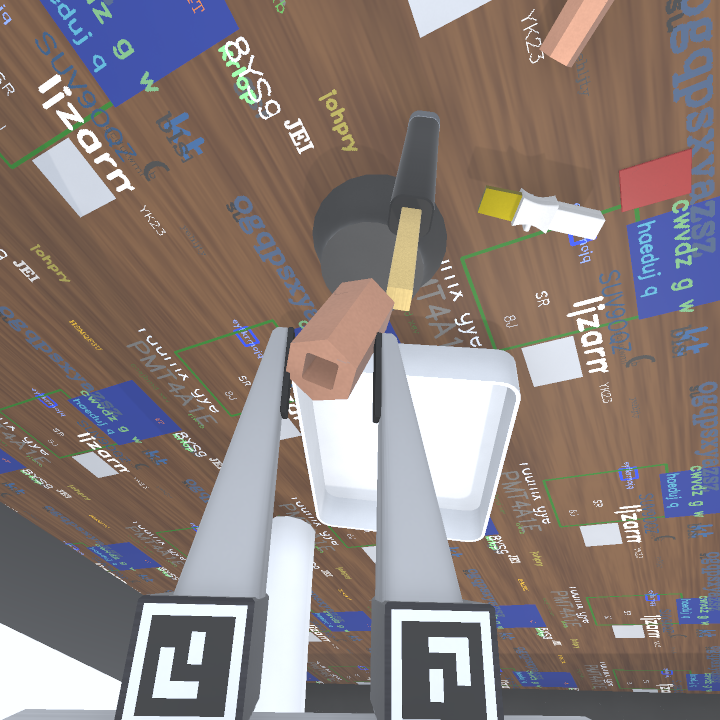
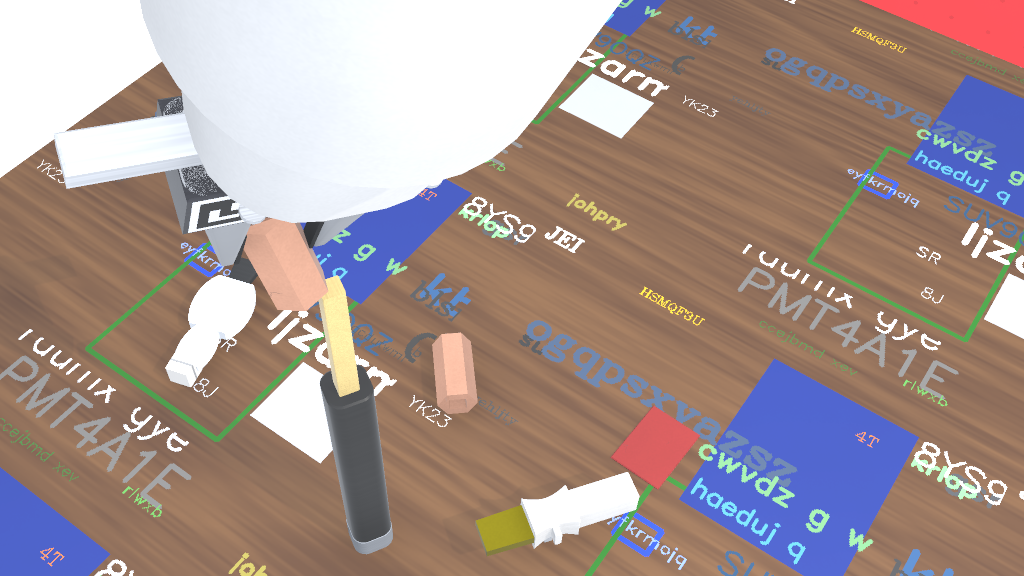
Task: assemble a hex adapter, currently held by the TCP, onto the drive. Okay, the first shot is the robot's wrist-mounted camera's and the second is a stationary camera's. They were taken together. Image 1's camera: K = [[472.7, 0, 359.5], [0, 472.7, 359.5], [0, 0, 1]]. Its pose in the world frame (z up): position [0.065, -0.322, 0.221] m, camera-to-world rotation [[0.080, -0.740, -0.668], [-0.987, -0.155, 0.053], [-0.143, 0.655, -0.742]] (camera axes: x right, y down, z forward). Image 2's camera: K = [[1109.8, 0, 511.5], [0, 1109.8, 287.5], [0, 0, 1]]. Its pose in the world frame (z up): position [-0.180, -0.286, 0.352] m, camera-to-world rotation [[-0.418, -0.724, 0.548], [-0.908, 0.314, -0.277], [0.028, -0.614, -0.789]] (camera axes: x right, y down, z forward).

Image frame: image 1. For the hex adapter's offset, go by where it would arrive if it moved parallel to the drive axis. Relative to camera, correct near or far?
Near
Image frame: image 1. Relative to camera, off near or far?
Far
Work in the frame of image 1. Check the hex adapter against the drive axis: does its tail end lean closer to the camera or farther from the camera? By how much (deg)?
Closer, 6.2°
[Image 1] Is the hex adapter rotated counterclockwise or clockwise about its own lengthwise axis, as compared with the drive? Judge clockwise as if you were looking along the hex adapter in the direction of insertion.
Clockwise
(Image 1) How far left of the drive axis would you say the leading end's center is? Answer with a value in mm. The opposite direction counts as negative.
7.8
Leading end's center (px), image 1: [364, 305]
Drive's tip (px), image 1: [398, 299]
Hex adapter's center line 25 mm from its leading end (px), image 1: [327, 359]
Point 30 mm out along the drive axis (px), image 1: [386, 382]
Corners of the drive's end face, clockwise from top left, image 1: [387, 286], [413, 290], [409, 311], [384, 307]
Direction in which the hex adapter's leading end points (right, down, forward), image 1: [0.31, -0.53, 0.79]
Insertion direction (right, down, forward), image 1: [0.14, -0.66, 0.74]
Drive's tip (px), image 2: [330, 287]
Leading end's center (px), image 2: [300, 290]
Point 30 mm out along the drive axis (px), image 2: [317, 210]
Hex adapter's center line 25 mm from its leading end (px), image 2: [266, 224]
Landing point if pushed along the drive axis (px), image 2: [302, 299]
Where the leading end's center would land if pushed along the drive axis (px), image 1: [366, 297]
